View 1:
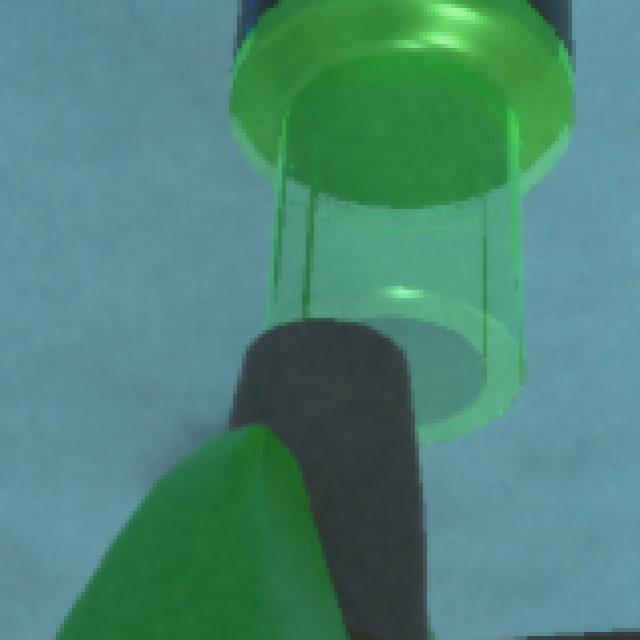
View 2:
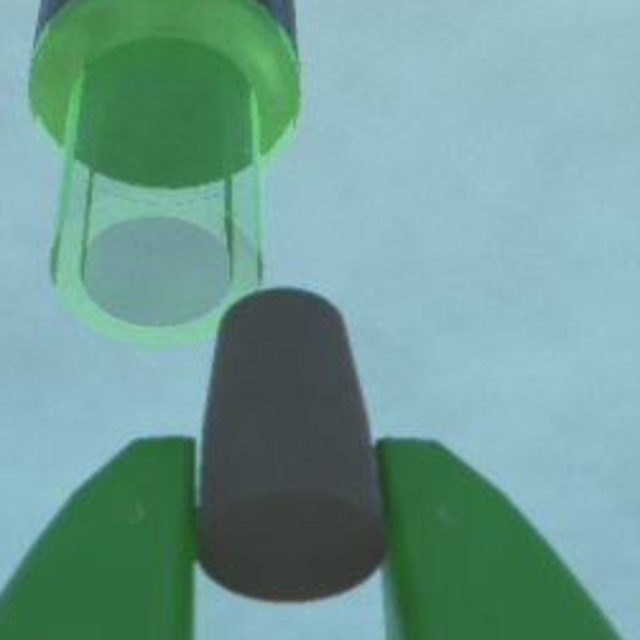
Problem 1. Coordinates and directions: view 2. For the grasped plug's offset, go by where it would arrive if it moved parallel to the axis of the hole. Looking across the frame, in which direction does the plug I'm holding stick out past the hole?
To the right.

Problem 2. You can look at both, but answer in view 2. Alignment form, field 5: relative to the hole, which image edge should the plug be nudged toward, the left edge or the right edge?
Left edge

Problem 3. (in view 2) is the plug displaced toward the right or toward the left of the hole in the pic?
toward the right
